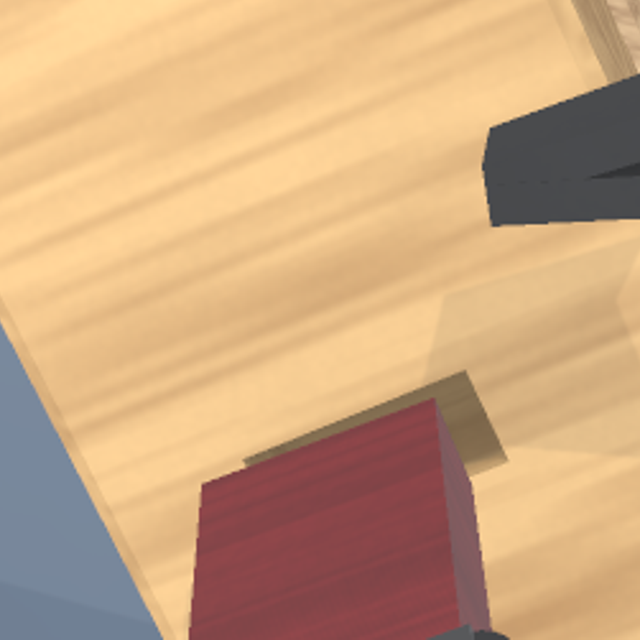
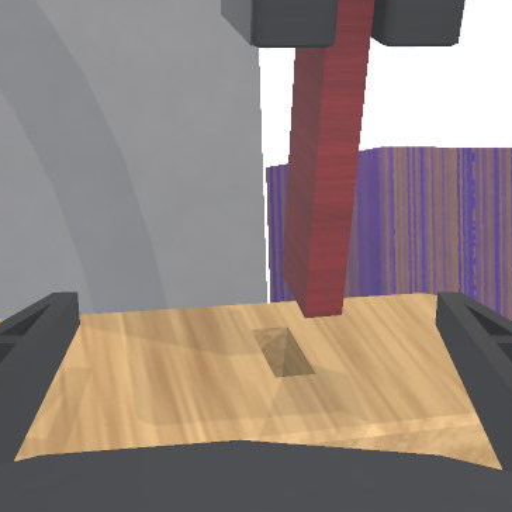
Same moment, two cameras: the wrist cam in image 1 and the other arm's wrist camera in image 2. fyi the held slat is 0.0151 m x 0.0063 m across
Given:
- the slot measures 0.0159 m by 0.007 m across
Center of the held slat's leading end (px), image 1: (336, 482)
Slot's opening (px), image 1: (375, 460)
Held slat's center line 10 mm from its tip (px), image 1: (339, 570)
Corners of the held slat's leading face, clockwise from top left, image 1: (201, 482), (434, 395), (472, 483), (241, 568)
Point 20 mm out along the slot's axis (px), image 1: (367, 621)
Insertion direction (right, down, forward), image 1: [0.05, -0.22, 0.97]
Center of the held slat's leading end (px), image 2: (310, 294)
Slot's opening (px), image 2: (281, 350)
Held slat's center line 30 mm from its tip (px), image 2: (324, 121)
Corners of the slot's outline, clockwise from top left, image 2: (250, 329), (287, 326), (315, 373), (275, 377)
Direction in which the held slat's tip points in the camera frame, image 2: [-0.04, 0.88, 0.48]
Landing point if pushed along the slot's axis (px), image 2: (304, 347)
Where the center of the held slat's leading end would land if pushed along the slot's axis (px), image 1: (343, 406)
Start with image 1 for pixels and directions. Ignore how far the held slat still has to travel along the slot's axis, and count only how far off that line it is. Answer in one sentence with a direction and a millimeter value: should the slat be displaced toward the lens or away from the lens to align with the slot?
It should be displaced 4 mm away from the lens.
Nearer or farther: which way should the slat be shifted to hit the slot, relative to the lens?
Farther
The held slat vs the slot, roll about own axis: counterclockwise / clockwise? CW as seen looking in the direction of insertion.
Clockwise
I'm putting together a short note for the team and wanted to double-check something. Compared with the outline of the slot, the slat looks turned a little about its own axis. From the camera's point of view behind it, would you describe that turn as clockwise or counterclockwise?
Clockwise
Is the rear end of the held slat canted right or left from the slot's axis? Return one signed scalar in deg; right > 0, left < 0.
+3
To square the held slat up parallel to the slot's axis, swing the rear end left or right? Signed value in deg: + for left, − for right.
+3
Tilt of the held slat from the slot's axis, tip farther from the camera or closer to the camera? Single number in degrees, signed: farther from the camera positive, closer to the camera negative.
-1
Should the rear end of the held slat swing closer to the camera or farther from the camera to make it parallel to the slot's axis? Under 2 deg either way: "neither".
neither
